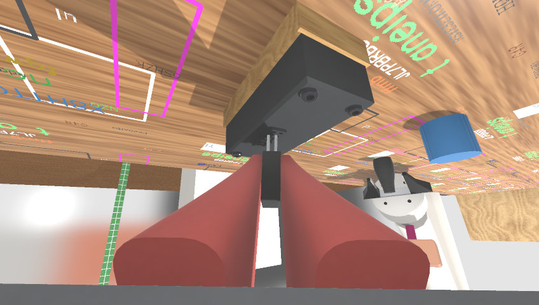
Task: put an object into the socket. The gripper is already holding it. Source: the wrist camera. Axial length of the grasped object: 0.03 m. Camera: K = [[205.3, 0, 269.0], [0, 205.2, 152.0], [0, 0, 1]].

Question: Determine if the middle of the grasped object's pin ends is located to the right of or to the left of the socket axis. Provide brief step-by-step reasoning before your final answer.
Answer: Tip at (272, 143), socket at (268, 139)
Gap along the axis ≈ 2.4 mm
Pushed straight in, it lands at (271, 139)
Its miss has a component of 3.6 px to the right
Scale that way ≈ 1.95 px/mm
Offset = 3.6 / 1.95 = 1.8 mm
Final answer: Right
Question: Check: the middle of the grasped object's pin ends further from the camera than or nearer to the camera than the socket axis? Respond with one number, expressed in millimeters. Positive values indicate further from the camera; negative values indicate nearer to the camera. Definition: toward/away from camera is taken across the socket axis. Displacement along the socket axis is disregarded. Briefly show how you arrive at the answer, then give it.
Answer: Tip at (272, 143), socket at (268, 139)
Gap along the axis ≈ 2.4 mm
Pushed straight in, it lands at (271, 139)
Its miss has a component of 0.2 px nearer to the camera
Scale that way ≈ 0.76 px/mm
Offset = 0.2 / 0.76 = 0.3 mm
Final answer: -0.3
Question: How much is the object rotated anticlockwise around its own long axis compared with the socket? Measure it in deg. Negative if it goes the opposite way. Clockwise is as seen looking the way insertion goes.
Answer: 30
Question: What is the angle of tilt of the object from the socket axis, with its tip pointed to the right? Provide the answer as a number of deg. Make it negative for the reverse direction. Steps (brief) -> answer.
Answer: Tip at (272, 143)
30 mm back along its center line: (270, 203)
If it were straight, that would be at (275, 204)
The difference has a component of 5.0 px to the left
At about 2.19 px/mm, that's 5.0 / 2.19 = 2.3 mm
Its rear end leans asin(2.3 / 30) = 4° that way, so its tip points to the right
Final answer: 4
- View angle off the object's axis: 64°
